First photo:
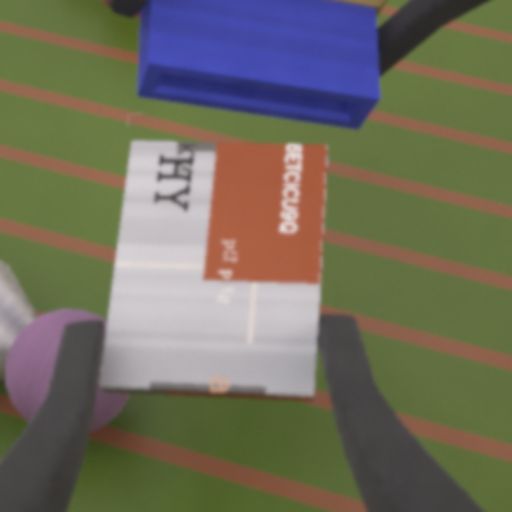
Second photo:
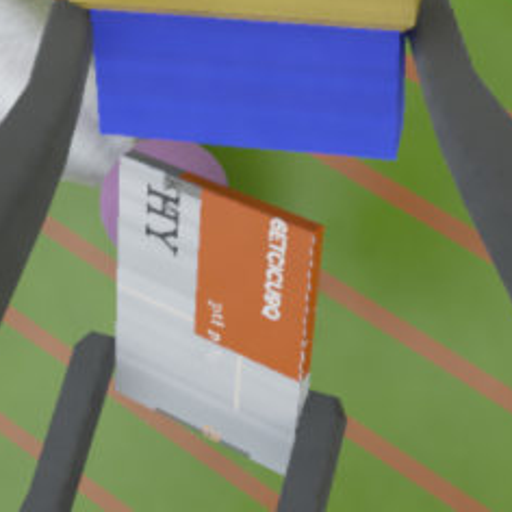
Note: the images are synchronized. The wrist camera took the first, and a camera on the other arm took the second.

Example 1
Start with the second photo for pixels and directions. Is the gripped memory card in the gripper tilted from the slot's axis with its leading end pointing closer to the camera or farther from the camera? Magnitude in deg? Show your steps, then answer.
Leading end at [218, 188]
30 mm back along its center line: [205, 415]
If it were straight, that would be at [226, 418]
The difference has a component of 3.5 px farther from the camera
At about 6.19 px/mm, that's 3.5 / 6.19 = 0.6 mm
Its back end leans asin(0.6 / 30) = 1° that way, so its leading end points closer to the camera
=> Closer, 1 degree
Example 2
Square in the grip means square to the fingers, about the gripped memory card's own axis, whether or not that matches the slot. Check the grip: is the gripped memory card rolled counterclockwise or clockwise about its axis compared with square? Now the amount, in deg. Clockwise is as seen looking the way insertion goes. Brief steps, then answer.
Across its leading end, its midline runs from [126, 151] to [319, 229]
Square in the fingers, that would run from [119, 156] to [325, 222]
So it's rolled about 6° counterclockwise
=> Counterclockwise, 6 degrees
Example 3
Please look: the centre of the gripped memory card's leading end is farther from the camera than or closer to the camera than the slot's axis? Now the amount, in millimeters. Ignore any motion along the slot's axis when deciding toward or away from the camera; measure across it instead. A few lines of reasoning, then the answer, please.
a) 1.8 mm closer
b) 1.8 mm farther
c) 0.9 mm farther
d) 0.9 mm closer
The second photo: leading end at [218, 188], slot at [253, 127]
The first photo: leading end at [229, 146], slot at [258, 98]
Let g be the gap along the axis, d the offset away from the second photo's camera, and s the offset to the right in the second photo
s ≈ -3.6 mm
In the second photo it looks 6.2 mm out along the axis: 0.87 g - 0.49 d - 0.01 s = 6.2
In the first photo it looks 5.8 mm out along the axis: 0.84 g + 0.47 d + 0.27 s = 5.8
Solving: g = 7.6 mm, d = 0.9 mm
=> c
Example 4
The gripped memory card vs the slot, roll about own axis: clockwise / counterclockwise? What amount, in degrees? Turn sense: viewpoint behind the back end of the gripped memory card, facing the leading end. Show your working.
Across its leading end, its midline runs from [126, 151] to [319, 229]
Matched to the slot, that would run from [106, 170] to [333, 207]
So it's rolled about 21° counterclockwise
=> Counterclockwise, 21 degrees
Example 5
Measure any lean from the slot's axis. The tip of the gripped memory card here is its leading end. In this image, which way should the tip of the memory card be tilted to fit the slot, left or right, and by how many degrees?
Left, 4 degrees
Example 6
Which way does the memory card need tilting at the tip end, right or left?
Left
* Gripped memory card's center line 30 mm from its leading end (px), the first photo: [207, 377]
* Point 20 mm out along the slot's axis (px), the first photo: [259, 242]
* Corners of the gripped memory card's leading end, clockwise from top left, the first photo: [131, 140], [327, 143], [328, 153], [134, 149]
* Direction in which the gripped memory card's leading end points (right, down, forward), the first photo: [0.07, -0.92, 0.38]
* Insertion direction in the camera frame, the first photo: [0.00, -0.93, 0.36]
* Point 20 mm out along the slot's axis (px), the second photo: [256, 292]
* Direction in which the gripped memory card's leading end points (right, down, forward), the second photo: [0.08, -0.91, -0.40]
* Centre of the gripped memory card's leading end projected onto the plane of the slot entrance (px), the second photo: [216, 124]
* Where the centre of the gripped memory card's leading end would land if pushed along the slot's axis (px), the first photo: [230, 93]
